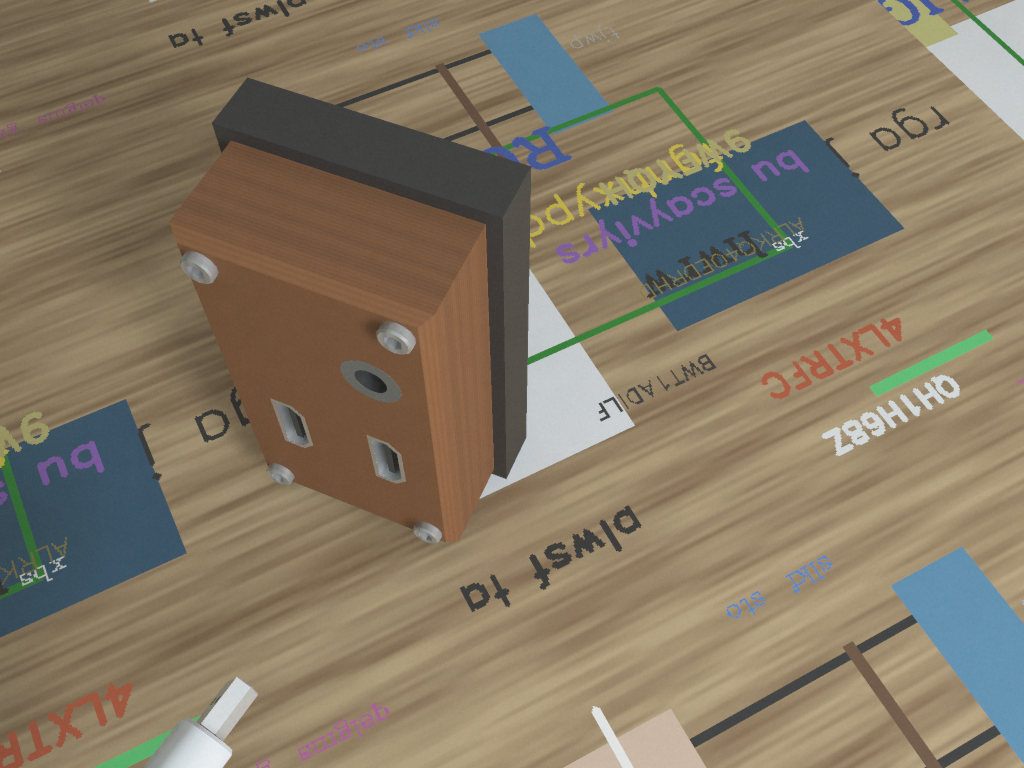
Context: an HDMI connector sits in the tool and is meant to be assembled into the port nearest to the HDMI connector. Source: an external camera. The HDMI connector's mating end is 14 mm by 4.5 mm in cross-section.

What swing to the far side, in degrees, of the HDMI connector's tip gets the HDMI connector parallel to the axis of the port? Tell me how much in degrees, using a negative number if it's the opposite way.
3
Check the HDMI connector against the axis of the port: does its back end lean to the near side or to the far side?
Far side
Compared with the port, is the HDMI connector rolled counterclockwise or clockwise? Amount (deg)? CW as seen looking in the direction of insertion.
24 degrees clockwise
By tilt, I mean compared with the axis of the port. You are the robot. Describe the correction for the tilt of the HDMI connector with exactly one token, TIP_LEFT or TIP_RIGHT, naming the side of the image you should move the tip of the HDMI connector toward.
TIP_LEFT
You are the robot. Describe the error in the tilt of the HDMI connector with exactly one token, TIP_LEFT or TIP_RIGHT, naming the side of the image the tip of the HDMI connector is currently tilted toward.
TIP_RIGHT
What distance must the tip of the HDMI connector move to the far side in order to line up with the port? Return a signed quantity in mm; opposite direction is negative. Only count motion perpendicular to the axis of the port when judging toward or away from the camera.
5.2
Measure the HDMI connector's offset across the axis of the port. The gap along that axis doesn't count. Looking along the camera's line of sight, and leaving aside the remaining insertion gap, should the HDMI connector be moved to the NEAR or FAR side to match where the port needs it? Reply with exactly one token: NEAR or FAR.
FAR
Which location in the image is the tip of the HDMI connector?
[243, 686]
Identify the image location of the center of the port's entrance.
[387, 462]
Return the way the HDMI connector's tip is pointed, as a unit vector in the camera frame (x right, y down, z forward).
[0.53, -0.72, 0.44]
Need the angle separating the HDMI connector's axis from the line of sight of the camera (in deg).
84
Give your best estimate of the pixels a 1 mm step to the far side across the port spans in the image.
2.1
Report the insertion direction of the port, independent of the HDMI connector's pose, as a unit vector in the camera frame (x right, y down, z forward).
[0.39, -0.78, 0.49]
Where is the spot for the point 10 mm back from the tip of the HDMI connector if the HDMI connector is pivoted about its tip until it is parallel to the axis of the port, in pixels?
[211, 744]
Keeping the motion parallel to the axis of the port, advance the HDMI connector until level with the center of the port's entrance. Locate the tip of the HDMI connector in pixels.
[378, 444]
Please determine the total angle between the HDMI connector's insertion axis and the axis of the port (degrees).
9
